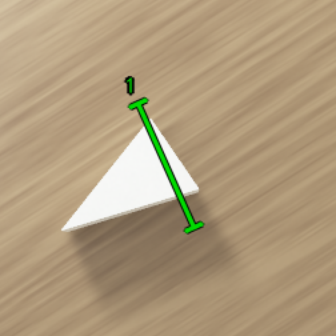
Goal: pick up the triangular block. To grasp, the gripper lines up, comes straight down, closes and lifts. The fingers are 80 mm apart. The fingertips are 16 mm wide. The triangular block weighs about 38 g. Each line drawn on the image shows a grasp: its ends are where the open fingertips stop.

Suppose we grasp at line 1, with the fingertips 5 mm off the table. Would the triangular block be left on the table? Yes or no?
No
